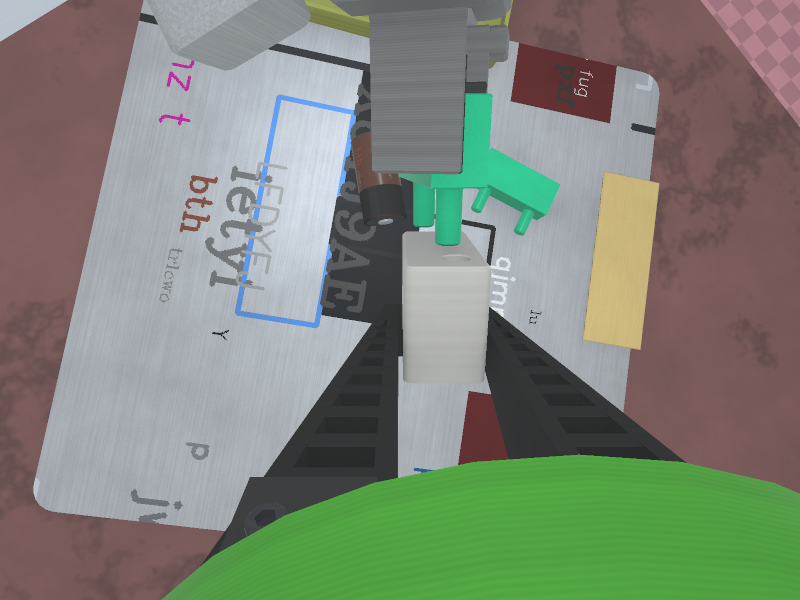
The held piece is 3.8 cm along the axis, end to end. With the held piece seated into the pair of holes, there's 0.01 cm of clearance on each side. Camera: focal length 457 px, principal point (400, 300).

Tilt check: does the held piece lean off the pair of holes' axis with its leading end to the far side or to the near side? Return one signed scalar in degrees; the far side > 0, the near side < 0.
0
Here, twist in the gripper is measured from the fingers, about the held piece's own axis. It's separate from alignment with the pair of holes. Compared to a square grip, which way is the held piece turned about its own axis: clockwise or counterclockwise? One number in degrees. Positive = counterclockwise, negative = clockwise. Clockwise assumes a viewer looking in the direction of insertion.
+25
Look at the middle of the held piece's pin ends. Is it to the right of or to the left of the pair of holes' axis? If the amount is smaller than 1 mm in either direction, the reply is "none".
left
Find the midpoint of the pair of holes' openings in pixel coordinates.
(450, 245)
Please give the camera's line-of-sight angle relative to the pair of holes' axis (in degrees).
78°
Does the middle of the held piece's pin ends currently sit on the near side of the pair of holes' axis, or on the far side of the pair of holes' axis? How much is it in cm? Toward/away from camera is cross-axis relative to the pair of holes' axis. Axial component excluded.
far side, 0.83 cm
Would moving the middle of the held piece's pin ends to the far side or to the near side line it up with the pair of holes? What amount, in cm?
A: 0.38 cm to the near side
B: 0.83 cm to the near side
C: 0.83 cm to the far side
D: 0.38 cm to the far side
B
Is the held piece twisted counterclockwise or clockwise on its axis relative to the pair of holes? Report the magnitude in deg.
counterclockwise, 10°
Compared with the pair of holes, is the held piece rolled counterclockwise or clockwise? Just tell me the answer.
counterclockwise
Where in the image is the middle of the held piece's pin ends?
(434, 234)
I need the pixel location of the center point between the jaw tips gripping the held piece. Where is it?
(437, 168)
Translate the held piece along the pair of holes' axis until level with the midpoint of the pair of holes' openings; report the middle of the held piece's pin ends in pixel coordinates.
(434, 240)
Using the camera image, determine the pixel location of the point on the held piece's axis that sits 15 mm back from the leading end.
(435, 185)
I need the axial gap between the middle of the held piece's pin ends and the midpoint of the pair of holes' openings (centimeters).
0.19 cm
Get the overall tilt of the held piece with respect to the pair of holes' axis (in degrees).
0°
